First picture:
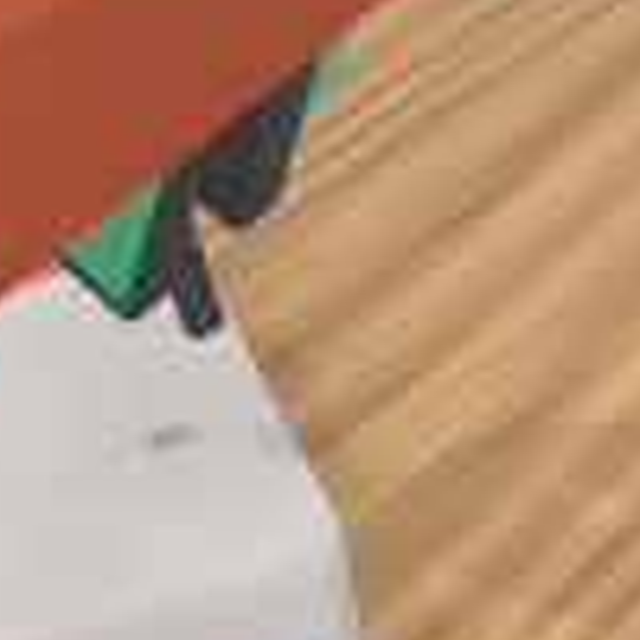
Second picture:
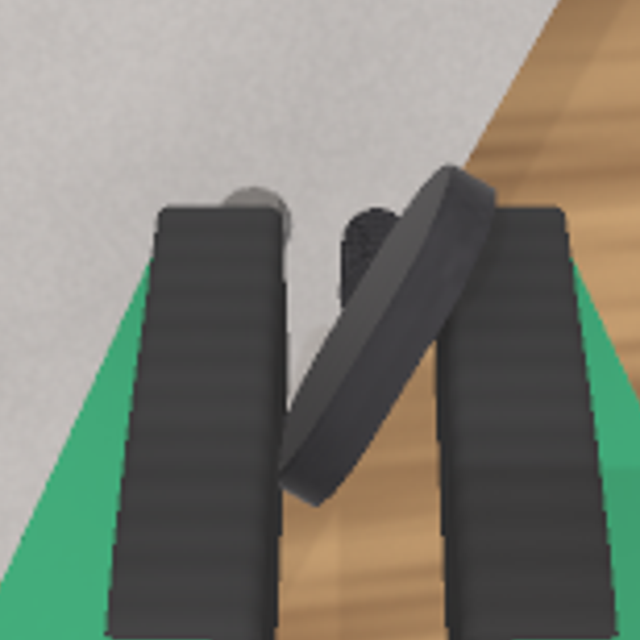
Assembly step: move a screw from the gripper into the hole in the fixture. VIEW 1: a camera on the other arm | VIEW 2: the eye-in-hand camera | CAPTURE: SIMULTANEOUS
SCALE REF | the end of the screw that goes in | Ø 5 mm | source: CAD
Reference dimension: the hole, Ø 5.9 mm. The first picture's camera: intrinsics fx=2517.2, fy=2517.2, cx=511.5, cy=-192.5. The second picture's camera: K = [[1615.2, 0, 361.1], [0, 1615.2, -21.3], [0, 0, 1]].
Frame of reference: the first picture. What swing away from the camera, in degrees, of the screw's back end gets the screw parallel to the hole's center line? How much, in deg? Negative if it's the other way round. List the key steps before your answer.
Tip at (204, 325)
10 mm back along its center line: (180, 253)
If it were straight, that would be at (187, 245)
The difference has a component of 5.0 px towards the camera
At about 3.77 px/mm, that's 5.0 / 3.77 = 1.3 mm
Its back end leans asin(1.3 / 10) = 7° that way, so its tip points away from the camera
Final answer: 7

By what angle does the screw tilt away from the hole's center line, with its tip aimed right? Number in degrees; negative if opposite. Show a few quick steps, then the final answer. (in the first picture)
Tip at (204, 325)
10 mm back along its center line: (180, 253)
If it were straight, that would be at (187, 245)
The difference has a component of 8.6 px left
At about 9.17 px/mm, that's 8.6 / 9.17 = 0.9 mm
Its back end leans asin(0.9 / 10) = 5° that way, so its tip points right
Final answer: 5

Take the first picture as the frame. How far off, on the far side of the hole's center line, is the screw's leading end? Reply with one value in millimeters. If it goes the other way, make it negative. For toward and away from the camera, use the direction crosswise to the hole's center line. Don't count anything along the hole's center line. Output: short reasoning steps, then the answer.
Tip at (204, 325), hole at (172, 435)
Gap along the axis ≈ 9.5 mm
Pushed straight in, it lands at (220, 400)
Its miss has a component of 22.1 px away from the camera
Scale that way ≈ 4.29 px/mm
Offset = 22.1 / 4.29 = 5.2 mm
Final answer: 5.2

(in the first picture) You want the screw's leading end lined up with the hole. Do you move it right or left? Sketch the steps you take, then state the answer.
Tip at (204, 325), hole at (172, 435)
Gap along the axis ≈ 9.5 mm
Pushed straight in, it lands at (220, 400)
Its miss has a component of 55.1 px right
Scale that way ≈ 9.09 px/mm
Offset = 55.1 / 9.09 = 6.1 mm
Final answer: Left

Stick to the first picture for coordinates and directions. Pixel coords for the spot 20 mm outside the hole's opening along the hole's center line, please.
(136, 273)

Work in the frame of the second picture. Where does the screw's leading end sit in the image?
(376, 240)

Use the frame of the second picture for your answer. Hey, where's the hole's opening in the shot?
(253, 226)

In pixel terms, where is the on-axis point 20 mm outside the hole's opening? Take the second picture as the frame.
(280, 283)

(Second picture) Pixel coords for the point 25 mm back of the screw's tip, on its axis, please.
(380, 350)

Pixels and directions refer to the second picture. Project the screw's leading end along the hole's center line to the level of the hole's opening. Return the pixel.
(356, 217)

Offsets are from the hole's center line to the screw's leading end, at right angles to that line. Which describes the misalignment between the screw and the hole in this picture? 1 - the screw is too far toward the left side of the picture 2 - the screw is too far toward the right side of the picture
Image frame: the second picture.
2

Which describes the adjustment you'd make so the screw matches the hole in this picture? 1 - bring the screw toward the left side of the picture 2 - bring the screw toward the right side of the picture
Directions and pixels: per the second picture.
1

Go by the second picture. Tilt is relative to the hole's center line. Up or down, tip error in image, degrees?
Up 3°

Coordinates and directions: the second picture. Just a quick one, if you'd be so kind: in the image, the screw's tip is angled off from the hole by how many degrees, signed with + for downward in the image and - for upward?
-3°
